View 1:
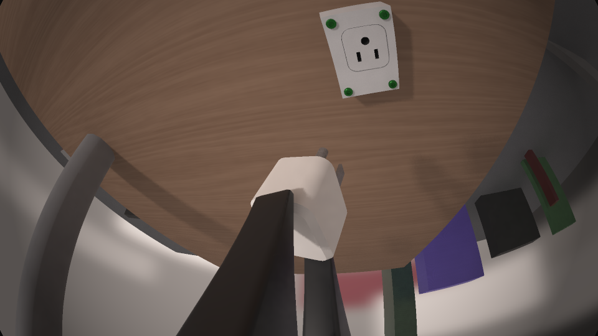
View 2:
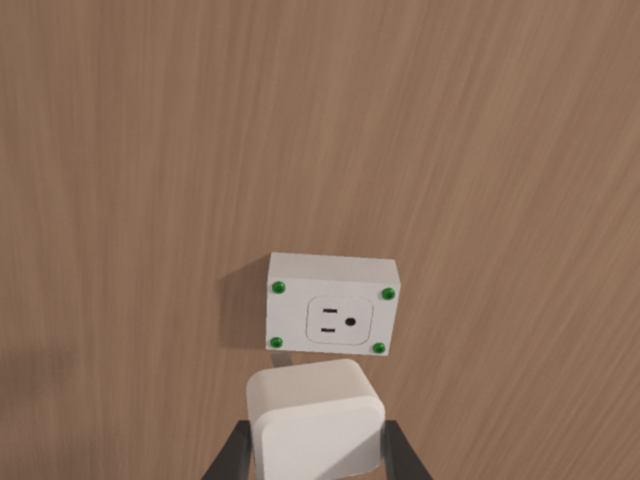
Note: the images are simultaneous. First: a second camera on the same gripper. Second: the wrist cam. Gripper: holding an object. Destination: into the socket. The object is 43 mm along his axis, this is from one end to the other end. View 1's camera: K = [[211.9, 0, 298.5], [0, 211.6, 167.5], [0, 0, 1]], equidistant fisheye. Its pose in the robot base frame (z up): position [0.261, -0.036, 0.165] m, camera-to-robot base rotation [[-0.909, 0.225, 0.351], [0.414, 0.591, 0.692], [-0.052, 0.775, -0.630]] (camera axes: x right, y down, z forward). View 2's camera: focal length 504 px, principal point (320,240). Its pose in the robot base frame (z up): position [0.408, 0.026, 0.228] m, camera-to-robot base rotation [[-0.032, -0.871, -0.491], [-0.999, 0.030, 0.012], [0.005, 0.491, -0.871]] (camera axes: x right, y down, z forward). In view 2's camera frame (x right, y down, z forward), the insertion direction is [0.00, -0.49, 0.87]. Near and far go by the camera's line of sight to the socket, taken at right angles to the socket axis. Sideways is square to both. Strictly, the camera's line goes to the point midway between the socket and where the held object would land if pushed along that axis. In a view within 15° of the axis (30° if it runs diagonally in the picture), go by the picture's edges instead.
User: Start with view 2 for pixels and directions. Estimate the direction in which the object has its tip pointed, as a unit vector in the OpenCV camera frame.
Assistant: [-0.22, -0.24, 0.95]

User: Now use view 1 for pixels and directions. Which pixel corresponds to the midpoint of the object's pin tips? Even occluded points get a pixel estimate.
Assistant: (327,160)

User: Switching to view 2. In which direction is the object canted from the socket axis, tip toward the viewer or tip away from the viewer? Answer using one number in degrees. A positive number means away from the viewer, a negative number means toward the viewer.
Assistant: +15

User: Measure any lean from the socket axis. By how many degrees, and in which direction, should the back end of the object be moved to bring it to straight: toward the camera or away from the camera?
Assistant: 15°, away from the camera

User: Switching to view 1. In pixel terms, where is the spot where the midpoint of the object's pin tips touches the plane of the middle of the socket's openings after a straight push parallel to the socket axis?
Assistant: (322,85)

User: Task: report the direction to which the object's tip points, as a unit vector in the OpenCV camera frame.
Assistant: [0.37, -0.65, 0.66]

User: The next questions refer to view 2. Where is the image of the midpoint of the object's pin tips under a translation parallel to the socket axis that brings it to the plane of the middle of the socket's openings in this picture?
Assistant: (301,257)

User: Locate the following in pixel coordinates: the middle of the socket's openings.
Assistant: (339,321)

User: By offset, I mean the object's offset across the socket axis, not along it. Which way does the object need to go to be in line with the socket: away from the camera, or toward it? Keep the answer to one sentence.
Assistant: It needs to go away from the camera.

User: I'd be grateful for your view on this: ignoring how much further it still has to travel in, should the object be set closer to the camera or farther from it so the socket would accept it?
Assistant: farther

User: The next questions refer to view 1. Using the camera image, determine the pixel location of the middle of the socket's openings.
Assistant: (366,48)

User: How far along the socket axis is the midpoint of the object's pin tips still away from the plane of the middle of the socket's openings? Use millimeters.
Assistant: 74.5 mm

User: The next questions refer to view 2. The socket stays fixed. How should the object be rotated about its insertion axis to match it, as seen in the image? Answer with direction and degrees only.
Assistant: clockwise 4 degrees

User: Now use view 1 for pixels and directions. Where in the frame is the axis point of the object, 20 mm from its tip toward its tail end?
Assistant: (313,190)

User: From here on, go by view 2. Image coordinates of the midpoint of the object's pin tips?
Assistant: (294,369)

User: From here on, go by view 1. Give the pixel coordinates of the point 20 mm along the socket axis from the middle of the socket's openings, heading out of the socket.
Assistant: (373,59)

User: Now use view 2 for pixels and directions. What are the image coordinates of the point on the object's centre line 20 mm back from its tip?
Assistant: (306,400)

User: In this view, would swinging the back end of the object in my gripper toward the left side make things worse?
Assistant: No

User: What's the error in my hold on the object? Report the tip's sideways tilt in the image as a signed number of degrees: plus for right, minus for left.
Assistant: -13°
